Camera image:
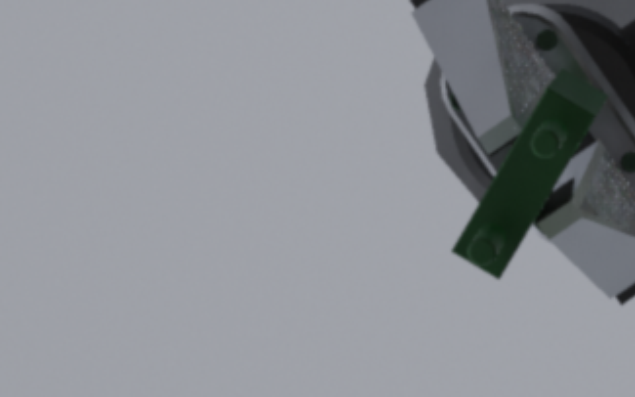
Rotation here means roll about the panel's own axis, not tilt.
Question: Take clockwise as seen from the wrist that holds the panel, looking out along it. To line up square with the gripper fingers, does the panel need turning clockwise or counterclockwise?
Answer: Counterclockwise

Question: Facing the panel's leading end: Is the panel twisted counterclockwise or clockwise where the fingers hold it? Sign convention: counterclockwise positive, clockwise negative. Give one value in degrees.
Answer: 25

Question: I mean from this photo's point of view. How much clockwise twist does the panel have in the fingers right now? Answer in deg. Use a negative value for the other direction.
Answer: -25
